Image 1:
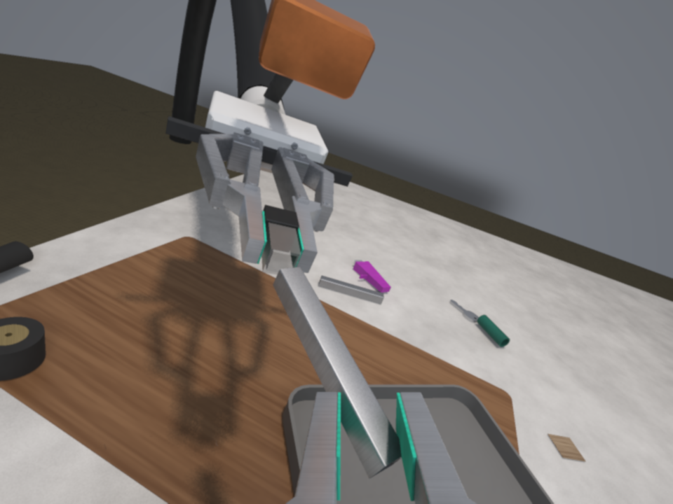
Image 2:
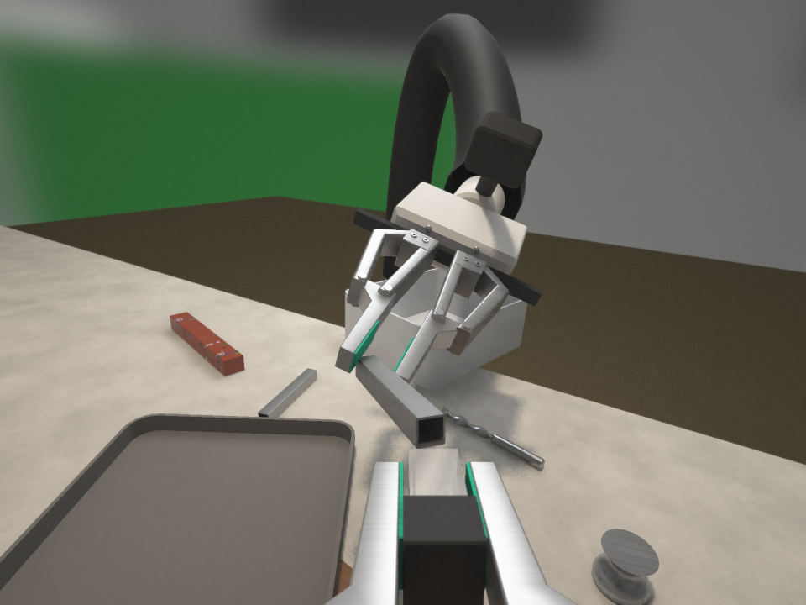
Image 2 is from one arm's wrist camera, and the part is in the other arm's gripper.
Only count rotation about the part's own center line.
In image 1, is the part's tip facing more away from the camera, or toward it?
away
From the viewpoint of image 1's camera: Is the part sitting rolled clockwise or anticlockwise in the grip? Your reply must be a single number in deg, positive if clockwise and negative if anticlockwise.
27
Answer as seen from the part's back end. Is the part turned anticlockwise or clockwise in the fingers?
clockwise
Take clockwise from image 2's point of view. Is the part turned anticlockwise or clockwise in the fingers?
anticlockwise
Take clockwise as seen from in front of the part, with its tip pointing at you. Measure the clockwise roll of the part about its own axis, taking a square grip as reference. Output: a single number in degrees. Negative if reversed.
-27
